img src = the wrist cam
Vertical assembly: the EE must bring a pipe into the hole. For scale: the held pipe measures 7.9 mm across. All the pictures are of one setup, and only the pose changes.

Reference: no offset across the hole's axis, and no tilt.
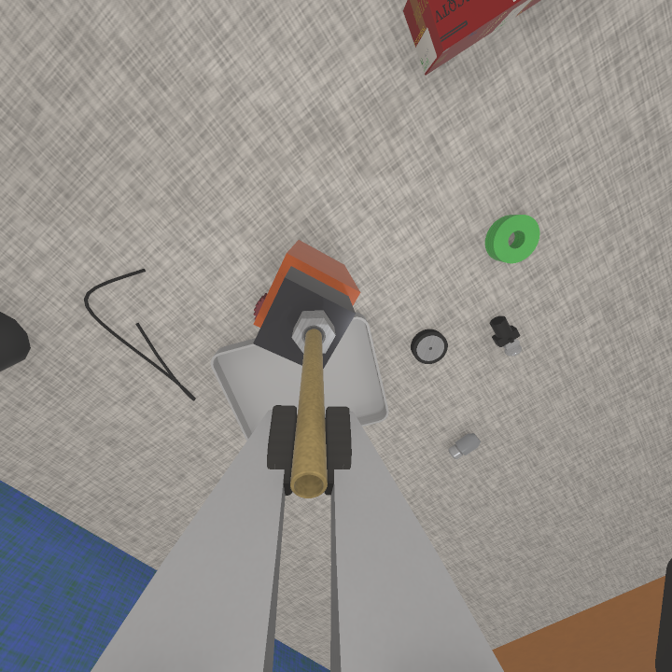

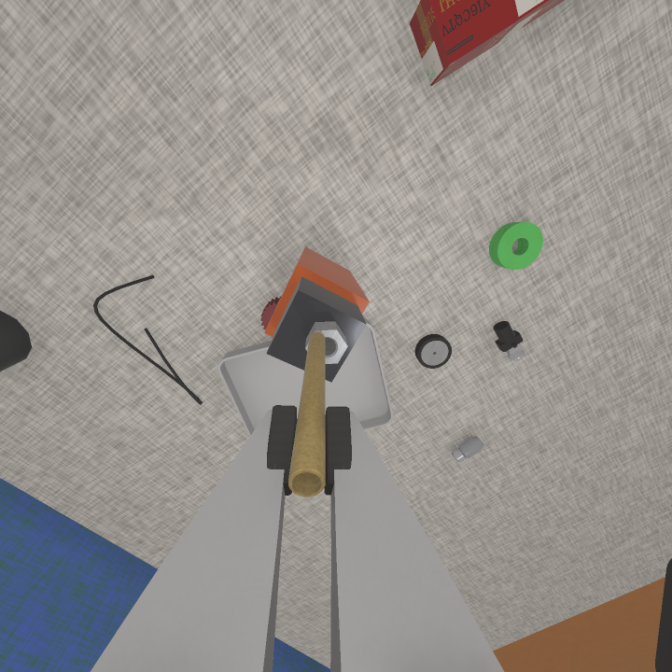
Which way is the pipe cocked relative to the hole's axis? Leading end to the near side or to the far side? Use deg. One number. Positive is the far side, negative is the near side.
2

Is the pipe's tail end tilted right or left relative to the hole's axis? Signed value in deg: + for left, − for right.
1
